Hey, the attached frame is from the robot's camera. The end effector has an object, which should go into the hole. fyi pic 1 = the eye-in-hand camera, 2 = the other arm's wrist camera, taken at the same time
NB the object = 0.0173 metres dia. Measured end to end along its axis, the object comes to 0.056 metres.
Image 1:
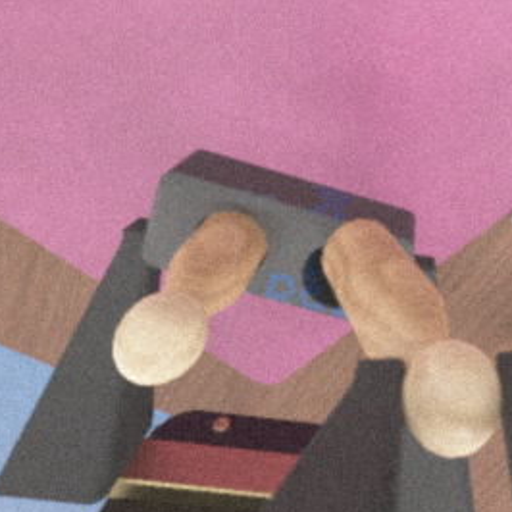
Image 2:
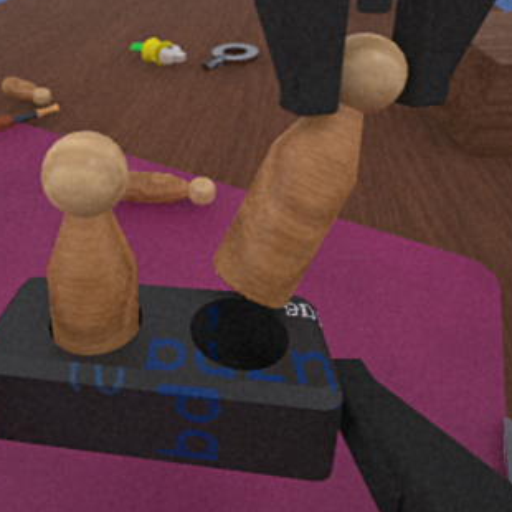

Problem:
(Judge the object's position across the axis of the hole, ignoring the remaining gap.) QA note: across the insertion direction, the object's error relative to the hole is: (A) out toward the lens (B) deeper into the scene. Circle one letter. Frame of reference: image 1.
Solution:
A

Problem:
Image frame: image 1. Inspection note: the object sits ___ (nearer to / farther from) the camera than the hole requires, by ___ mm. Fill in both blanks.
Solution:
Nearer to, 10.3 mm

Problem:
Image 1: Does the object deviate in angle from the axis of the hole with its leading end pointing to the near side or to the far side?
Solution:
far side

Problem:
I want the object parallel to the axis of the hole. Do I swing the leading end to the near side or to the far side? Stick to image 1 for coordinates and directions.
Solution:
near side
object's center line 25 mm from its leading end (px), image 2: (304, 178)
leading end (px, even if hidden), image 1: (357, 252)
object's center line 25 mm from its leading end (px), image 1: (396, 311)
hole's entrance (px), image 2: (238, 330)
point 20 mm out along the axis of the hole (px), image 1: (321, 332)
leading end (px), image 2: (248, 281)
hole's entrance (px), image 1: (338, 276)
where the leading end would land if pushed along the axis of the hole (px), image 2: (247, 296)
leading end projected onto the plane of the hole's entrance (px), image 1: (359, 243)
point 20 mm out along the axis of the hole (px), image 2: (242, 239)

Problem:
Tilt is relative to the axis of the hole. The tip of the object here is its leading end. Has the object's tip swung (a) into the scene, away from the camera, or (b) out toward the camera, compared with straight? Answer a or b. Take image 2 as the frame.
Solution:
b
